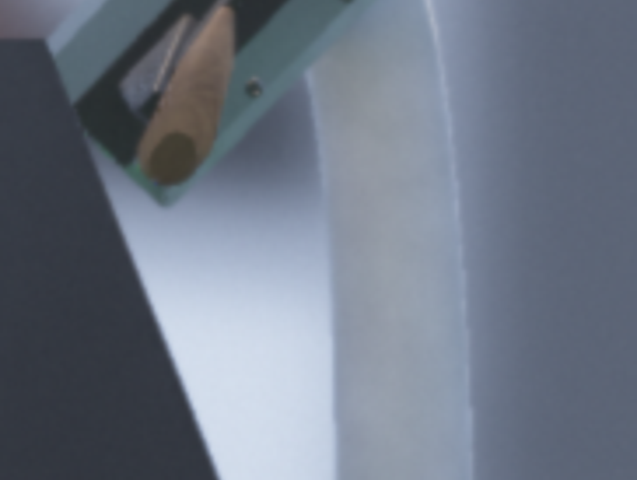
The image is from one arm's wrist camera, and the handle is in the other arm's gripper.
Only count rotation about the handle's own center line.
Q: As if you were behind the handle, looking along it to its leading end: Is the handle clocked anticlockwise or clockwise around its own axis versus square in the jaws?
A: clockwise
